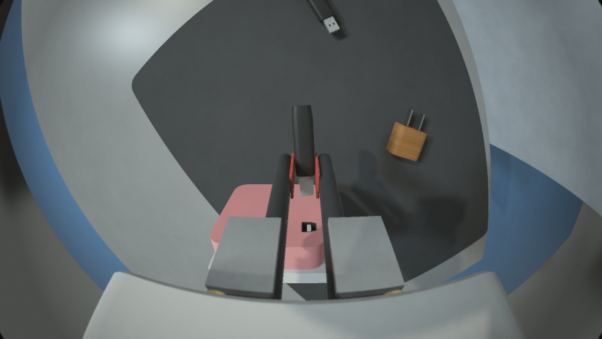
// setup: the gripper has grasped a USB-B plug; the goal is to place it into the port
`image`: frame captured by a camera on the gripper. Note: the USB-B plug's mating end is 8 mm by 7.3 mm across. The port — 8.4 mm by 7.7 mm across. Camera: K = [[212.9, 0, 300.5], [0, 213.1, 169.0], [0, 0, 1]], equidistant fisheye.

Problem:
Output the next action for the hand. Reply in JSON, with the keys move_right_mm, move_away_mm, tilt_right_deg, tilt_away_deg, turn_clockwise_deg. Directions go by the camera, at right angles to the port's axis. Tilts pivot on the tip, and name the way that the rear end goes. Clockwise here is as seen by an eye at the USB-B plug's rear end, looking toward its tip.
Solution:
{"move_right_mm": 1.3, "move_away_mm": -4.1, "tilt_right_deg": 3, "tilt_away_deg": -3, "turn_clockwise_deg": 5}
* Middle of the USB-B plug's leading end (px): (306, 193)
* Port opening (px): (309, 226)
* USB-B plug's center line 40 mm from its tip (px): (301, 118)
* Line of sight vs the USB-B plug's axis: 63°
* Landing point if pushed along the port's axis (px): (306, 222)
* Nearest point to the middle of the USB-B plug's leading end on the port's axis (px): (309, 196)
